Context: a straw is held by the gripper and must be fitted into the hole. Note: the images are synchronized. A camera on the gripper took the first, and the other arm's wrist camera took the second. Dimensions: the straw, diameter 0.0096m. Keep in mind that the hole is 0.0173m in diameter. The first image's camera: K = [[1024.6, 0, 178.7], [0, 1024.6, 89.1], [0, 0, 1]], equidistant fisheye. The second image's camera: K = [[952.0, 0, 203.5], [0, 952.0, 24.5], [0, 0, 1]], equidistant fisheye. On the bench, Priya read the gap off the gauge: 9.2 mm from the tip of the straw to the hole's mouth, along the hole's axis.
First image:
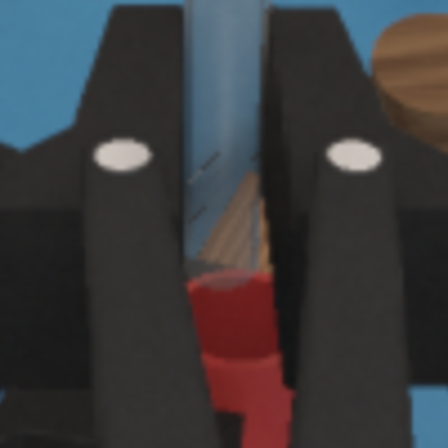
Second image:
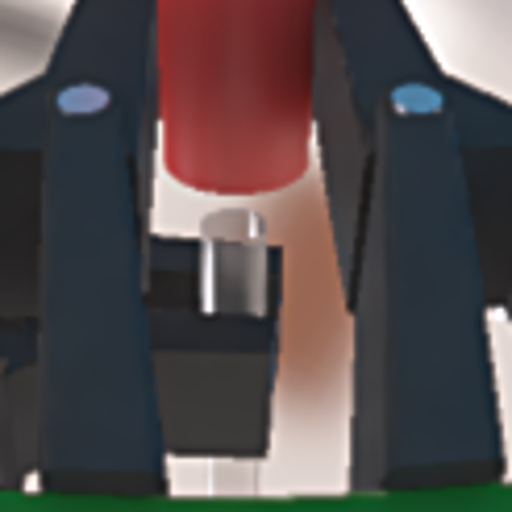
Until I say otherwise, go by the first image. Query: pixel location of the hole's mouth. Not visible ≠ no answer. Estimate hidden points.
[240, 317]

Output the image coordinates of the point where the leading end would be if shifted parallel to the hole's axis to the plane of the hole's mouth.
[218, 318]

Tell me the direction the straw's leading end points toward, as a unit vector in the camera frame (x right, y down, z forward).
[0.00, 0.88, 0.48]

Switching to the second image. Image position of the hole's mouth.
[236, 158]

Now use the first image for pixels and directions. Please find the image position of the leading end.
[220, 265]

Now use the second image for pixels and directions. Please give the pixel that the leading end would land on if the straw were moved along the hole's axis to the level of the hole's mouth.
[232, 168]

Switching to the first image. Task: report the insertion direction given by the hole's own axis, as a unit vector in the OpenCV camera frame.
[0.00, 0.87, 0.49]

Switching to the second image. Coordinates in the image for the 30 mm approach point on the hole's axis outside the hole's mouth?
[236, 326]

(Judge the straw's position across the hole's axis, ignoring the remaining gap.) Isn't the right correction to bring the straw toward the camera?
No

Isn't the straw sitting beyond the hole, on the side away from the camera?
No

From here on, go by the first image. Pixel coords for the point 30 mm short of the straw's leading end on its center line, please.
[225, 58]

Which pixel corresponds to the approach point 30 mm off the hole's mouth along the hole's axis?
[248, 127]

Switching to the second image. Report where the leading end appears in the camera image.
[232, 225]

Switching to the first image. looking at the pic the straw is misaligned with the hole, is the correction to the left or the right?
to the right

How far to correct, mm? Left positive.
-2.9 mm
